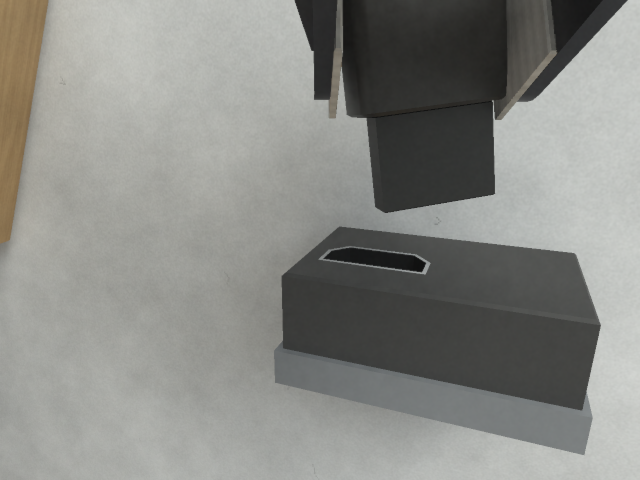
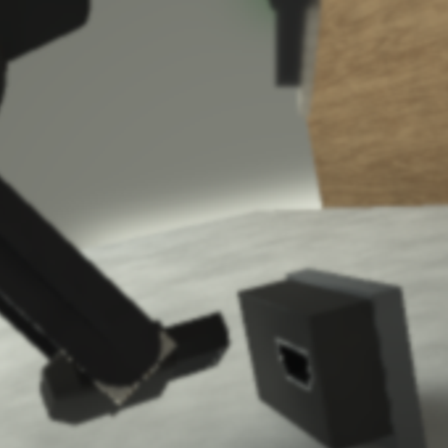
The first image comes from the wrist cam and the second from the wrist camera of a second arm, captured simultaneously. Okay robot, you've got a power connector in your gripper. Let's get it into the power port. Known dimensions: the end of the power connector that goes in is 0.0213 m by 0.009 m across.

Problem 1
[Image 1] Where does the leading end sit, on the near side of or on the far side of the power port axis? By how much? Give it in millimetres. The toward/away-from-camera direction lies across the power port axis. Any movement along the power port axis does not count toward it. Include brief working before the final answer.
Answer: Image 1: leading end at (430, 200), power port at (376, 258)
Image 2: leading end at (217, 341), power port at (294, 364)
Let g be the gap along the axis, d the offset away from image 1's camera, and s the offset to the right in image 1
s ≈ 10.2 mm
In image 1 it looks 11.5 mm out along the axis: 0.94 g + 0.35 d - 0.02 s = 11.5
In image 2 it looks -11.8 mm across the axis (down is positive): 0.99 d - 0.1 s = -11.8
Solving: g = 16.5 mm, d = -10.9 mm
=> near side, 10.9 mm
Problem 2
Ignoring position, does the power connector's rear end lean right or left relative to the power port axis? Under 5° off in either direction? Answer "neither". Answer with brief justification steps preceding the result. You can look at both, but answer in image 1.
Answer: Leading end at (430, 200)
30 mm back along its center line: (419, 28)
If it were straight, that would be at (444, 26)
The difference has a component of 24.9 px left
At about 6.02 px/mm, that's 24.9 / 6.02 = 4.1 mm
Its rear end leans asin(4.1 / 30) = 8° that way, so its leading end points right
=> left
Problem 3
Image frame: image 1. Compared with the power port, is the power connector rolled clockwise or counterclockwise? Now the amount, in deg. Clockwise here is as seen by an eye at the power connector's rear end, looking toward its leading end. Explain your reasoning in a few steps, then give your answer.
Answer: Across its leading end, its midline runs from (376, 209) to (482, 191)
Matched to the power port, that would run from (375, 202) to (490, 197)
So it's rolled about 32° counterclockwise
=> counterclockwise, 32°
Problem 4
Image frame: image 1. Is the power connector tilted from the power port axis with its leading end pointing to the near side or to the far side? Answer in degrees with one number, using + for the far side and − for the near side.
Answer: -2
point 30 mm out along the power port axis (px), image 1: (382, 120)
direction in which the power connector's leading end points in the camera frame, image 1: [0.13, 0.95, 0.28]
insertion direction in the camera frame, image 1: [-0.01, 0.94, 0.33]
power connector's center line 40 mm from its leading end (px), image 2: (74, 386)
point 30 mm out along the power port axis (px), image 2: (187, 395)
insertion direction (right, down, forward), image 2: [0.92, -0.24, 0.32]
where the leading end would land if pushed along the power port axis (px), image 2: (273, 326)
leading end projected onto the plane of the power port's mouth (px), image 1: (424, 280)
